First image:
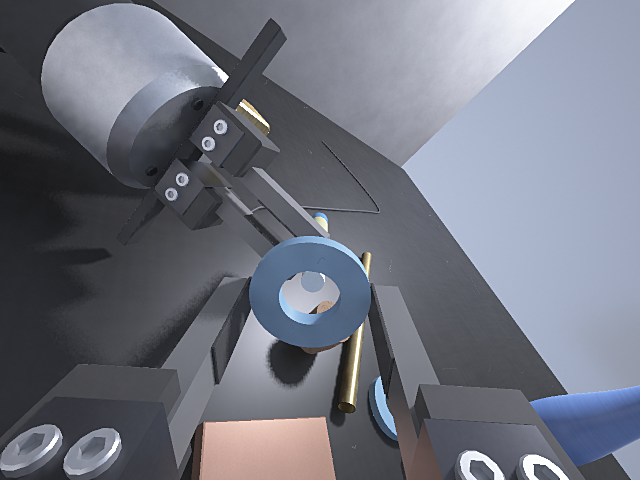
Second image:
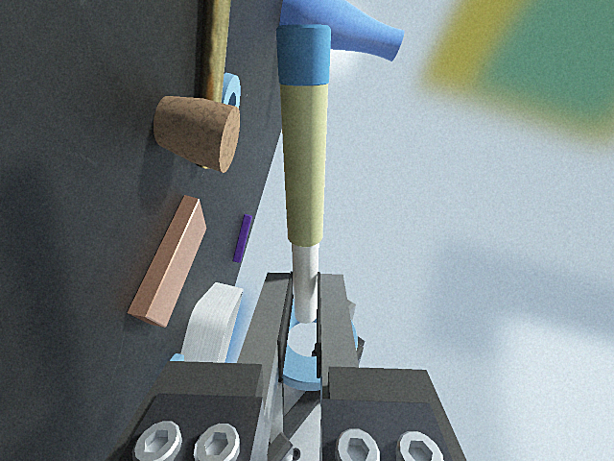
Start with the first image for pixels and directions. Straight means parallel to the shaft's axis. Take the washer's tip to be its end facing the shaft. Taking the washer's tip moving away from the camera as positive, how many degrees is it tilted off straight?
-3°
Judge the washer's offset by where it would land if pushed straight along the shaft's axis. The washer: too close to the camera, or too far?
Too close
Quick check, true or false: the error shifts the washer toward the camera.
True
